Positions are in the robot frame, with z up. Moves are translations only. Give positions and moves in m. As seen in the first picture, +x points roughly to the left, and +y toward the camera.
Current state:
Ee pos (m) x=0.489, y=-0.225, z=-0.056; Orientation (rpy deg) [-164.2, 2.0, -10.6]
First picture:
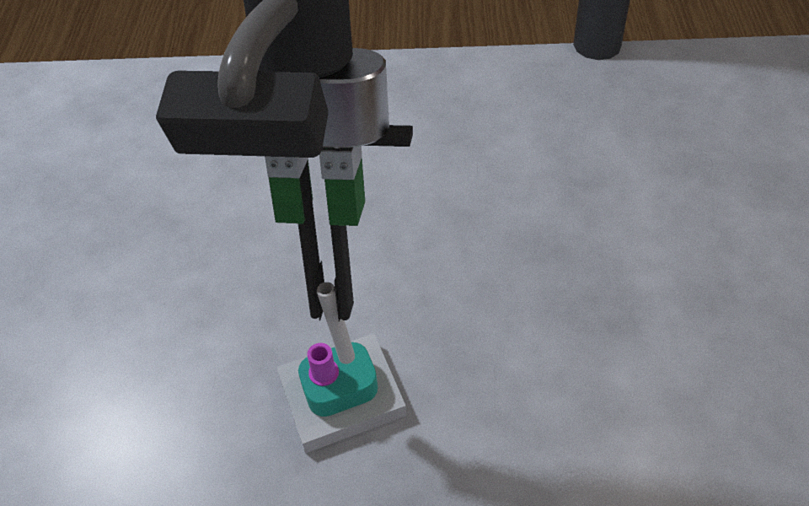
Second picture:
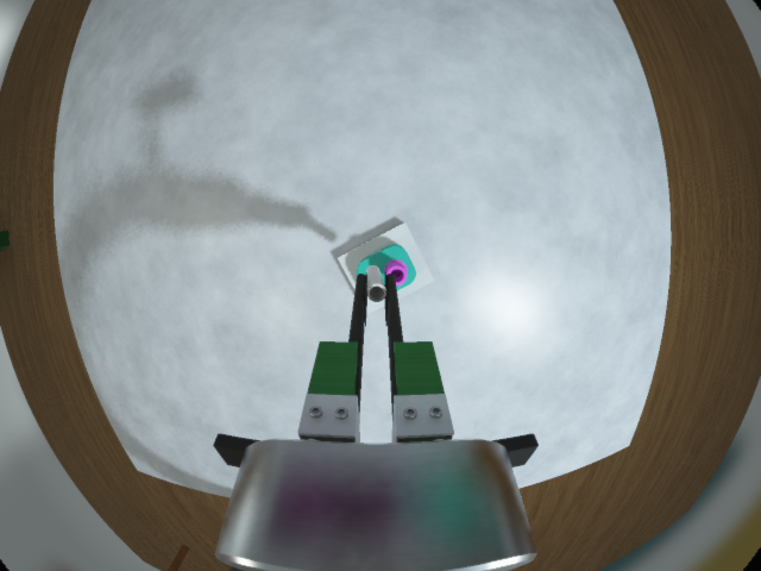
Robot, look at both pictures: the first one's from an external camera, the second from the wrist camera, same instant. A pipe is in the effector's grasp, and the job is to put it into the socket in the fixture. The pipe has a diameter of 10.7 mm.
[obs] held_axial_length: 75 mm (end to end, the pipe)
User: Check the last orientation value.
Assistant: [-164.2, 2.0, -10.6]
